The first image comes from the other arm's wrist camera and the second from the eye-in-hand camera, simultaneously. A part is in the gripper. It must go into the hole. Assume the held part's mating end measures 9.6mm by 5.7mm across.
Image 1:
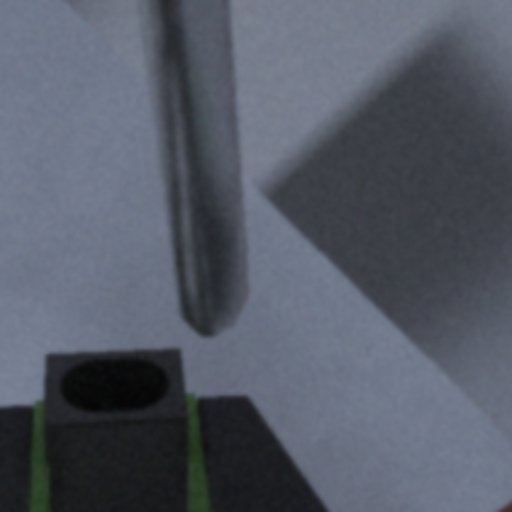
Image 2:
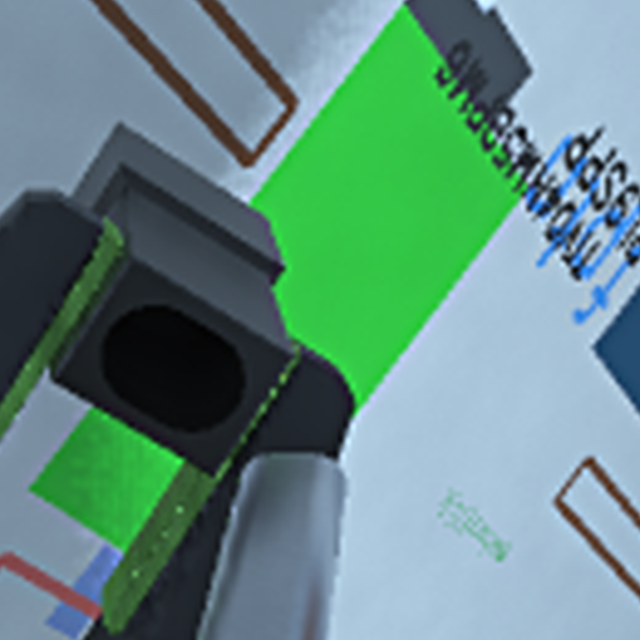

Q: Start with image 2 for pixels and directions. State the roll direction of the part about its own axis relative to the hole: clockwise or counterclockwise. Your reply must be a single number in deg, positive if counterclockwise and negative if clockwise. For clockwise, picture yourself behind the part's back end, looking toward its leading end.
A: 34

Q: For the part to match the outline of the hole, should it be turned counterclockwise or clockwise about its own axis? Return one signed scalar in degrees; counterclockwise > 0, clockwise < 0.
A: -34

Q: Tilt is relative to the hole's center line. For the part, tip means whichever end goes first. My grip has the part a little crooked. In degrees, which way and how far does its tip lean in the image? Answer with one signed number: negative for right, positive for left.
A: -8°

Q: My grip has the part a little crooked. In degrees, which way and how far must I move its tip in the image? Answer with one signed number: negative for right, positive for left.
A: 8°

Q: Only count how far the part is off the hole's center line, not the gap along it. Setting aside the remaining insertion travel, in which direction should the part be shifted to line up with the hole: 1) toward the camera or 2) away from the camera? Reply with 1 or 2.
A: 1
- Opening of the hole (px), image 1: [114, 384]
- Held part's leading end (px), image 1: [216, 323]
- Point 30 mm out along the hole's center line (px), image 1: [106, 185]
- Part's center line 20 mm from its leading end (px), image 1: [203, 197]
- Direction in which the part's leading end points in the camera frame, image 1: [0.06, 0.68, 0.73]
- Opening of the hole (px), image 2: [173, 369]
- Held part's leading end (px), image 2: [296, 470]
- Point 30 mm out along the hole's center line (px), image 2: [185, 463]
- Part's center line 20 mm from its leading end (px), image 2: [281, 547]
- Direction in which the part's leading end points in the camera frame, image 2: [-0.02, -0.36, 0.93]
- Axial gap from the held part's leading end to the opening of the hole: 9.7 mm
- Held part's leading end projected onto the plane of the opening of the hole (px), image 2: [288, 440]
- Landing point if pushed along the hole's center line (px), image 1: [214, 380]

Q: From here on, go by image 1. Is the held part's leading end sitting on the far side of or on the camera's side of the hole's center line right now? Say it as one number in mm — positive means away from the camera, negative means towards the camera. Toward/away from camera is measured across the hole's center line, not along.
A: 0.7

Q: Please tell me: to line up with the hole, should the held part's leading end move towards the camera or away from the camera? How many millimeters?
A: 0.7 mm towards
